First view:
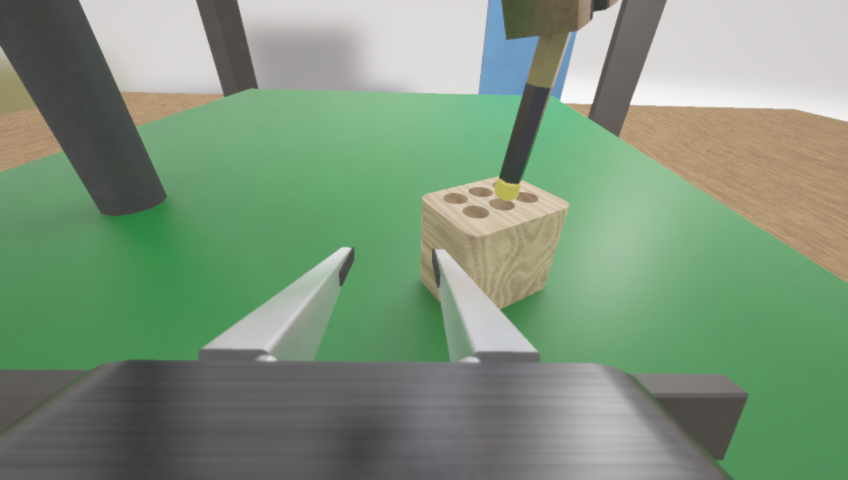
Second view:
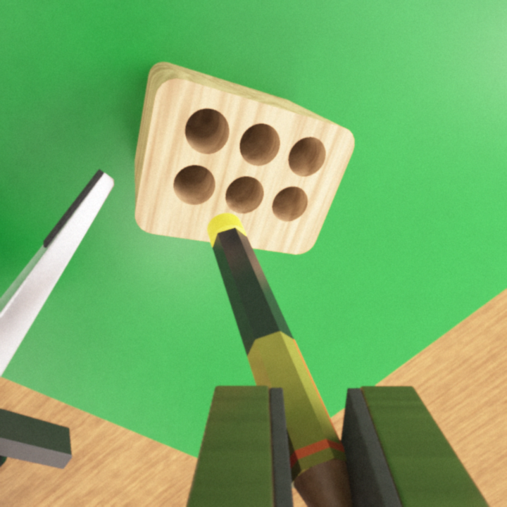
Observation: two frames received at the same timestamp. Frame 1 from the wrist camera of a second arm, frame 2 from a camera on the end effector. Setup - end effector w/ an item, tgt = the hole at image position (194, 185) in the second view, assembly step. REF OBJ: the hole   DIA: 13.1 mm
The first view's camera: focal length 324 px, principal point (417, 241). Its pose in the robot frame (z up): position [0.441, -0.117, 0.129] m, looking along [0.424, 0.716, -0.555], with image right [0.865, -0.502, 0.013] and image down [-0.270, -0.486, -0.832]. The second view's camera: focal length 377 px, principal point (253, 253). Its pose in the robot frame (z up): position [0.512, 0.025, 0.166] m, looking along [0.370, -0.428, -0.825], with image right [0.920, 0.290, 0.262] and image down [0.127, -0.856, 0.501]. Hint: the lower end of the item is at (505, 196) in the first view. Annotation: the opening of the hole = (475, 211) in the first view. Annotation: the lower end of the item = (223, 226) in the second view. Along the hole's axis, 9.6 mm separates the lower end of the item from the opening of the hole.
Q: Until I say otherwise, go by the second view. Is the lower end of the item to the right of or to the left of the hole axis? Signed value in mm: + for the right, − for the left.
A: 3
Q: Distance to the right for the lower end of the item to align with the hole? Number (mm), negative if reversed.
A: -3
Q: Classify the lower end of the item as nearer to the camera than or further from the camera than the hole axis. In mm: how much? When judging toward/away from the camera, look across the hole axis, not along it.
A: further, 12 mm
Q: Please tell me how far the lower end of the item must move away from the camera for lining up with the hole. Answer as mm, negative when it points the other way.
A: -12
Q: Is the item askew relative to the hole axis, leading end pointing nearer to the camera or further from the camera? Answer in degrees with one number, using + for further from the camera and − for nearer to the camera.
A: -7
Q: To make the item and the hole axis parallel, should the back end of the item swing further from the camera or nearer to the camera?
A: nearer
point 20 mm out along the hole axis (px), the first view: (480, 172)
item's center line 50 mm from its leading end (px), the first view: (541, 77)
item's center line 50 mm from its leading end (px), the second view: (274, 357)
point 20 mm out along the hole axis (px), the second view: (204, 211)
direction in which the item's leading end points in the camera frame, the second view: [-0.27, -0.60, 0.76]
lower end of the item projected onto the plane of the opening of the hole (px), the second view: (217, 213)
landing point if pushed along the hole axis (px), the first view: (501, 214)
